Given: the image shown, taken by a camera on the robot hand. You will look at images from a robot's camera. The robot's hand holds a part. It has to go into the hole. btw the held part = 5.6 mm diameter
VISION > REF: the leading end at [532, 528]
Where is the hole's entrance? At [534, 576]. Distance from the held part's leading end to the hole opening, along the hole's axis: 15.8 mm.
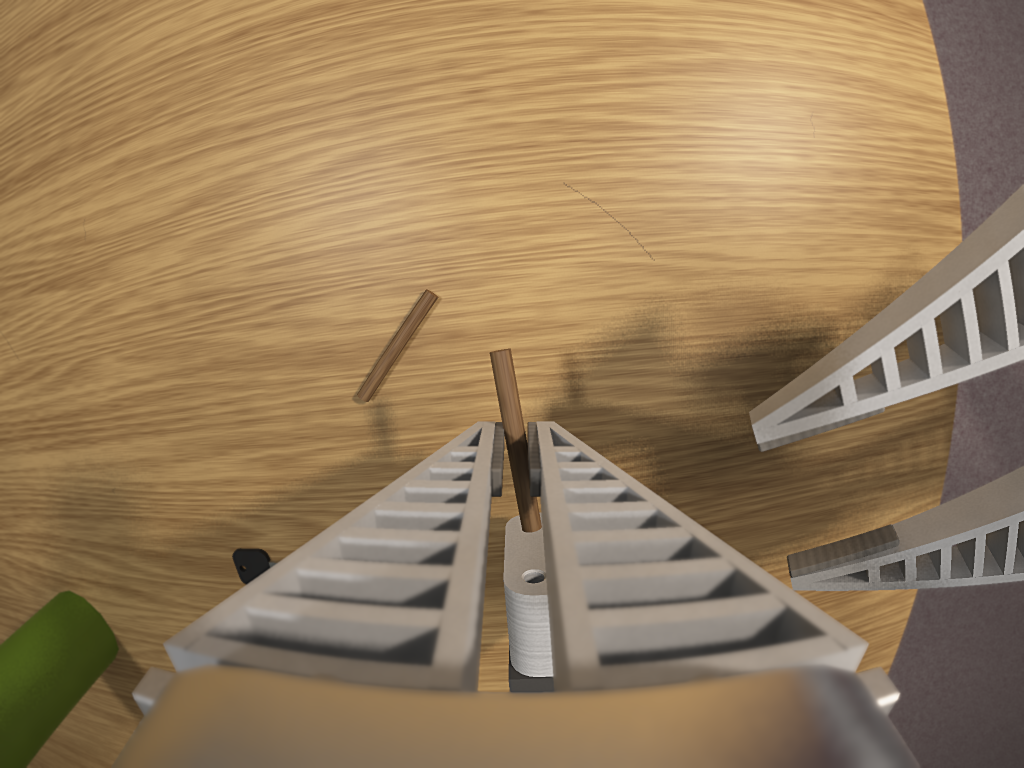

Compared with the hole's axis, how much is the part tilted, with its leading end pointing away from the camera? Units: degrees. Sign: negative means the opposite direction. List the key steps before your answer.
If it were straight, the part would be seen about 60° from end-on
It's seen about 66° from end-on
Its tail end leans 66 - 60 = 6° farther from the camera, so its leading end points closer to the camera
Answer: -6

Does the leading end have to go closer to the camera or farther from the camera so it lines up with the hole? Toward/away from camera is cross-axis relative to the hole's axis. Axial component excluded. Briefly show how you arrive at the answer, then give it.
Leading end at [532, 528], hole at [534, 576]
Gap along the axis ≈ 15.8 mm
Pushed straight in, it lands at [534, 574]
Its miss has a component of 2.1 px farther from the camera
Scale that way ≈ 1.91 px/mm
Offset = 2.1 / 1.91 = 1.1 mm
Answer: closer

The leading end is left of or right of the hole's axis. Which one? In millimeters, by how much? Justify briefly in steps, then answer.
Leading end at [532, 528], hole at [534, 576]
Gap along the axis ≈ 15.8 mm
Pushed straight in, it lands at [534, 574]
Its miss has a component of 0.3 px right
Scale that way ≈ 3.43 px/mm
Offset = 0.3 / 3.43 = 0.1 mm
Answer: right, 0.1 mm

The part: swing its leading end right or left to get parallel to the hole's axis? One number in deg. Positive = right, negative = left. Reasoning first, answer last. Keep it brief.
Leading end at [532, 528]
50 mm back along its center line: [500, 351]
If it were straight, that would be at [522, 351]
The difference has a component of 22.6 px left
At about 3.93 px/mm, that's 22.6 / 3.93 = 5.8 mm
Its tail end leans asin(5.8 / 50) = 7° that way, so its leading end points right
Answer: -7
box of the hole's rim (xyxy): [523, 570, 544, 582]
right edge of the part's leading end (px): [541, 526]
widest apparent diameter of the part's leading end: 20 px
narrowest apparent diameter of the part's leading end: 8 px
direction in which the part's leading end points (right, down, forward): [0.17, 0.98, 0.14]
